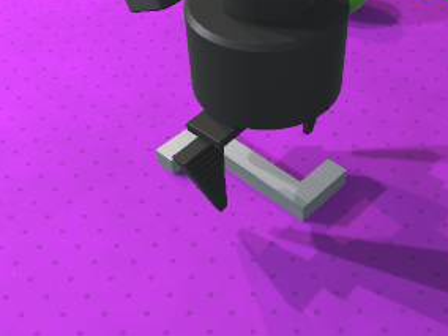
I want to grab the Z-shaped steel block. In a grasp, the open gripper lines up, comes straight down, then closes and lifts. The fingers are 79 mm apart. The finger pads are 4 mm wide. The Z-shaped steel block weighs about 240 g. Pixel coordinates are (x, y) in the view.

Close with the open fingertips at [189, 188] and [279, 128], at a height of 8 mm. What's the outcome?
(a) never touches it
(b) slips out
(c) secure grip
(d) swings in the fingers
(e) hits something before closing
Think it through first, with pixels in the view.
Way in: clear.
The fingers overlap it by 5 mm from their tips.
Width at the pads: 14 mm
Once gripped, the pads press on it head-on.
Weight: about 240 g
Center of mass: [249, 166], 12 mm horizontally from the middle of where it's gripped
The pads can hold that.
Answer: c
